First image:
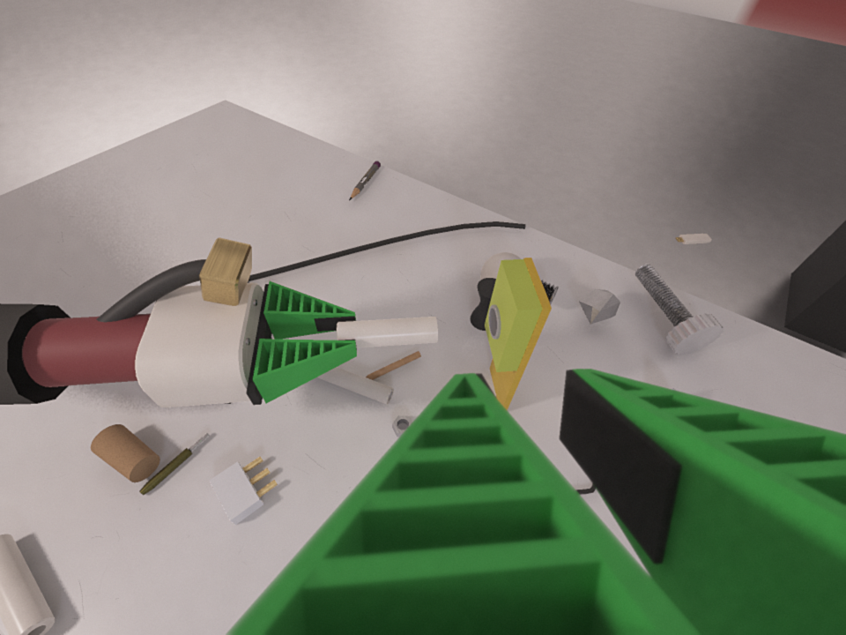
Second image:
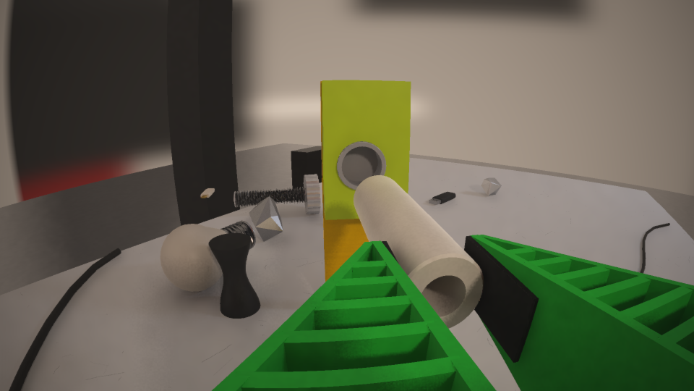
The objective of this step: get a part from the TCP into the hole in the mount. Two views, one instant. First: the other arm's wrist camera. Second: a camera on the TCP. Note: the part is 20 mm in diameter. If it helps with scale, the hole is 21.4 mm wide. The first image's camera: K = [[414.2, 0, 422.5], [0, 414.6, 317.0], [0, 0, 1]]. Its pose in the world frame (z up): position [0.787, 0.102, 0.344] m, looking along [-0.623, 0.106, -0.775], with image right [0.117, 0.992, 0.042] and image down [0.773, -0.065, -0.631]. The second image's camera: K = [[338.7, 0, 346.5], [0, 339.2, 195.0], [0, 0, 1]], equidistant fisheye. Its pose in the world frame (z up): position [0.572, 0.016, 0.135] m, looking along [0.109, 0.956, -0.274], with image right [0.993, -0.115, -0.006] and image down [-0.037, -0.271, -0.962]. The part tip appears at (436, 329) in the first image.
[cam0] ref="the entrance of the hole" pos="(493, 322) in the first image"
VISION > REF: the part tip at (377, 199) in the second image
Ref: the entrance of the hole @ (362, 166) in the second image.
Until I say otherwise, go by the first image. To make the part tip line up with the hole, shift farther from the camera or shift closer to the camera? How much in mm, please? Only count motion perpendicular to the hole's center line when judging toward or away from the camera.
4.0 mm closer

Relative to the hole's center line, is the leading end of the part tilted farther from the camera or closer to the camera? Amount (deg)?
0 deg

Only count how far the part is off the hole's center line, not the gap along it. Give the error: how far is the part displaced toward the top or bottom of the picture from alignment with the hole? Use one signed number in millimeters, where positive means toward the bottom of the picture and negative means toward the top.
+3.0 mm

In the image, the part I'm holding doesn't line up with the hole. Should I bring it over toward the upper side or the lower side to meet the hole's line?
upper
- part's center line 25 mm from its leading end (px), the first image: (403, 331)
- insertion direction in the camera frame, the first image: [0.99, -0.06, 0.10]
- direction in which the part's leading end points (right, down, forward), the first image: [0.99, -0.06, 0.10]
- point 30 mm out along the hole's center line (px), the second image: (372, 179)
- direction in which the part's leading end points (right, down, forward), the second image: [-0.11, -0.27, 0.96]
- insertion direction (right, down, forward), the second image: [-0.11, -0.27, 0.96]
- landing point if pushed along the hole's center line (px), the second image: (361, 176)
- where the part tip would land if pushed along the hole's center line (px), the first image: (491, 326)

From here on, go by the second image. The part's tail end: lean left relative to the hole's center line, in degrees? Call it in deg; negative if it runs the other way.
0
